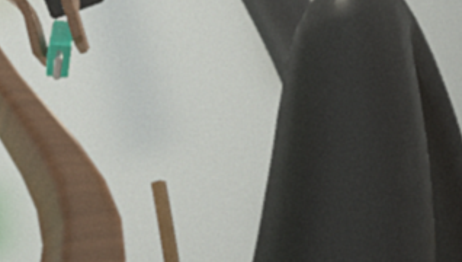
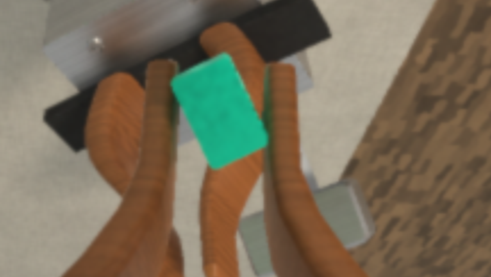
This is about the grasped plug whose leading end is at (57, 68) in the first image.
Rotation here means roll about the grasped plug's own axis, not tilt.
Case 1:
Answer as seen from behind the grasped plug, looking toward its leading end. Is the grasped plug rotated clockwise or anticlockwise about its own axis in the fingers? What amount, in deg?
Anticlockwise, 27 degrees

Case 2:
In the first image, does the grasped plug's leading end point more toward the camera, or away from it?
Toward
